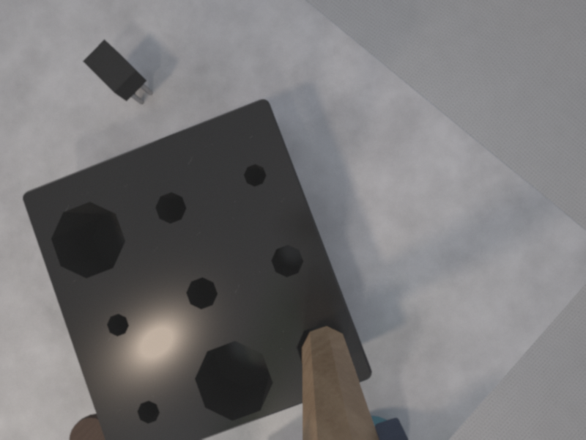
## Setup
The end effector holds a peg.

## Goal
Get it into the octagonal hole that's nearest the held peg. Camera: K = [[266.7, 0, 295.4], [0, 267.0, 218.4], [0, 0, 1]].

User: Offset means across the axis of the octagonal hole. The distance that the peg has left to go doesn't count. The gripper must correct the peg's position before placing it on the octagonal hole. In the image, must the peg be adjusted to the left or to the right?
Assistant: To the left
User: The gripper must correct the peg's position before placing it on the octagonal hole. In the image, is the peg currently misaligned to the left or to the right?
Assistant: To the right
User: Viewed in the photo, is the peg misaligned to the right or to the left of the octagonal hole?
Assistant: Right
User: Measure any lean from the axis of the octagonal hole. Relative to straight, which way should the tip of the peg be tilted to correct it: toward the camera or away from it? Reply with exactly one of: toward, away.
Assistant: away
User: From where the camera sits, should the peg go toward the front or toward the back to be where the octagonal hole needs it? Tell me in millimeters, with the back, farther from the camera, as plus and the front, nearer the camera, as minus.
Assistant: +3 mm
